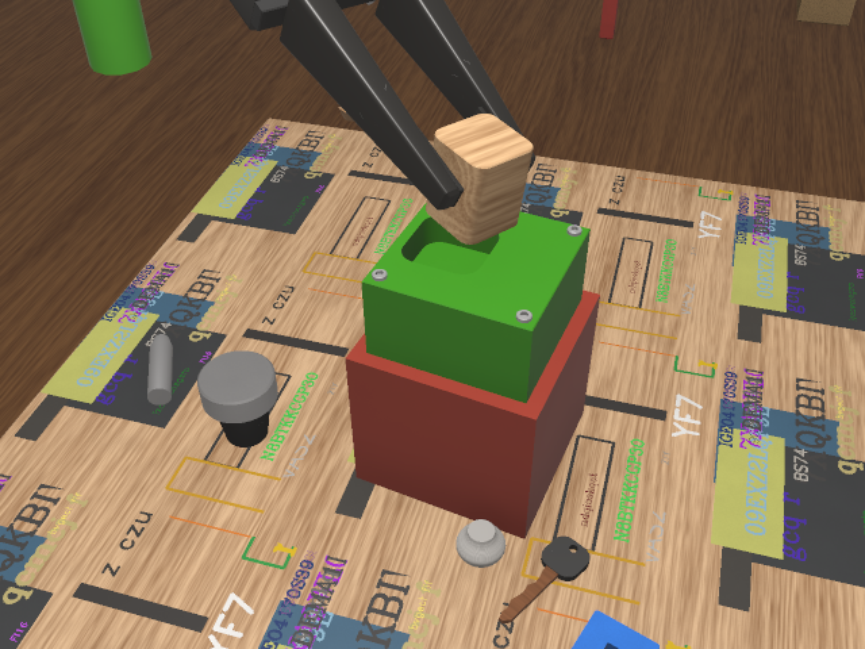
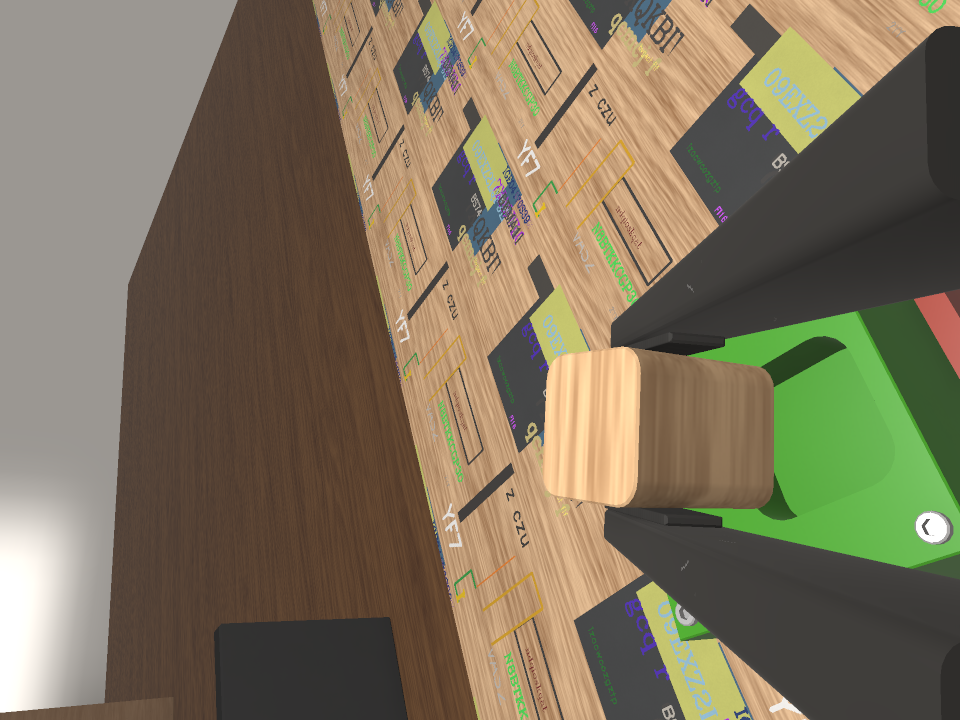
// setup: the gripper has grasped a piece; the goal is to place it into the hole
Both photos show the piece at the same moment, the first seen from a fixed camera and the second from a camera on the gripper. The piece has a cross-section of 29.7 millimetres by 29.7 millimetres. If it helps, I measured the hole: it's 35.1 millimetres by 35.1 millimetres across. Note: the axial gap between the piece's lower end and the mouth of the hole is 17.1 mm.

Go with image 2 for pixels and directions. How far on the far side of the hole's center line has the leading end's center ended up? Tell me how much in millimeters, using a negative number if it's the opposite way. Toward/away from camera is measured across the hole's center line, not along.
7.9

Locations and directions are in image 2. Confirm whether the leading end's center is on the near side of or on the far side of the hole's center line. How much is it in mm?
Far side, 7.9 mm

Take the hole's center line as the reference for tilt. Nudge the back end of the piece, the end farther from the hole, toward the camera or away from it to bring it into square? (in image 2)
Toward the camera

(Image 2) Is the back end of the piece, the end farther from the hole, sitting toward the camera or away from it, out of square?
Away from it

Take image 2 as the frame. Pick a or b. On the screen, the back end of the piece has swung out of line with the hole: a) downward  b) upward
a

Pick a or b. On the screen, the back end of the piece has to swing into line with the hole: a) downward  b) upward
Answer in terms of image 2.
b

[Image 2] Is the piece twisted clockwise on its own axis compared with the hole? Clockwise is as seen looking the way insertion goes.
Yes

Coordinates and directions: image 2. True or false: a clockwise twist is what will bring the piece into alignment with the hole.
False
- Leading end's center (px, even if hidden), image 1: [471, 215]
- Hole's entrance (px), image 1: [450, 243]
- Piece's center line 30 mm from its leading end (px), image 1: [481, 153]
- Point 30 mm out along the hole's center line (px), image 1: [451, 183]
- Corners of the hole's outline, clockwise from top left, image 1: [430, 212], [505, 231], [473, 278], [394, 256]
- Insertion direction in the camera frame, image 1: [0.01, 0.75, 0.66]
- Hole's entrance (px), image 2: [798, 428]
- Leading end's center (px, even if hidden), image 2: [718, 435]
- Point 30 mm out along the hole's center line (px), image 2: [715, 411]
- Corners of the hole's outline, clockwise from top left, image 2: [712, 395], [835, 322], [909, 470], [763, 530]
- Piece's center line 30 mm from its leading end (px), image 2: [612, 427]
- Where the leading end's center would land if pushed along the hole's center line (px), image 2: [764, 443]
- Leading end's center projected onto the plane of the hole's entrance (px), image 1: [470, 249]

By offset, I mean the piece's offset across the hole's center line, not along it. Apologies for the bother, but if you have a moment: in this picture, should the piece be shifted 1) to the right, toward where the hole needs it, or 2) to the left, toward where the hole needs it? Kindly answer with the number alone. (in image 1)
2

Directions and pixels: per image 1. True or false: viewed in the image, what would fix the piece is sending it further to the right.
False
